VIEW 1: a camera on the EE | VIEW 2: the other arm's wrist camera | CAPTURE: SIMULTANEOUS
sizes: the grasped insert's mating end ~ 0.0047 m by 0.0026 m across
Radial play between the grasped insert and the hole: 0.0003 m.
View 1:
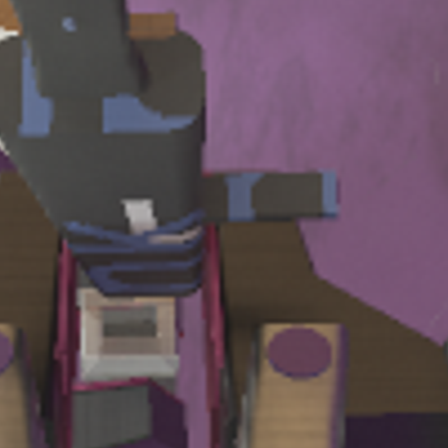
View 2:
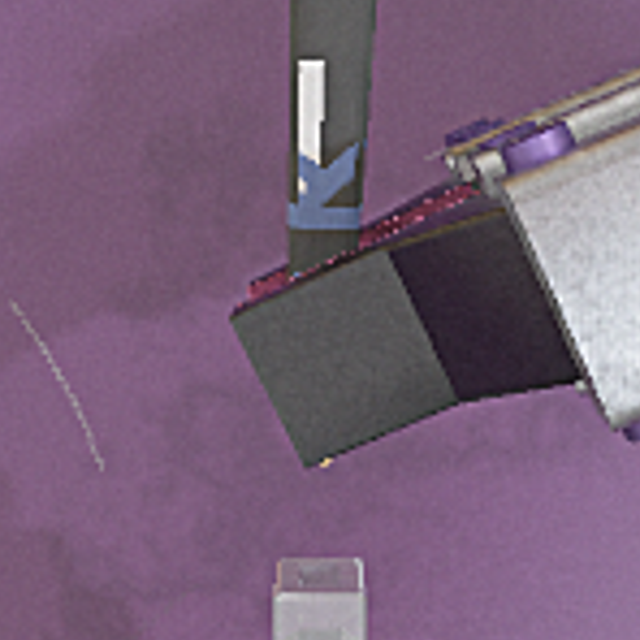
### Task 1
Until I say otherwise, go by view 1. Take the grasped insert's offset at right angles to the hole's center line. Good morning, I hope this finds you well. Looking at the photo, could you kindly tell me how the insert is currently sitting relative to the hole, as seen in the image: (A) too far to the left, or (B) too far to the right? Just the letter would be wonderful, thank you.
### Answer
B
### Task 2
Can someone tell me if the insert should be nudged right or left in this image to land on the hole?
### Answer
It should be nudged left.
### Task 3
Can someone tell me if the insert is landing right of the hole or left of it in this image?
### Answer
It's landing right of it.
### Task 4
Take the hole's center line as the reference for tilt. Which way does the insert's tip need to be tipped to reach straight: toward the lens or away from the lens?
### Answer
Toward the lens, by 3°.
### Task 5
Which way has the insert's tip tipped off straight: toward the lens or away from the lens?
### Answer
Away from the lens, by 3°.
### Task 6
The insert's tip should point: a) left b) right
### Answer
a
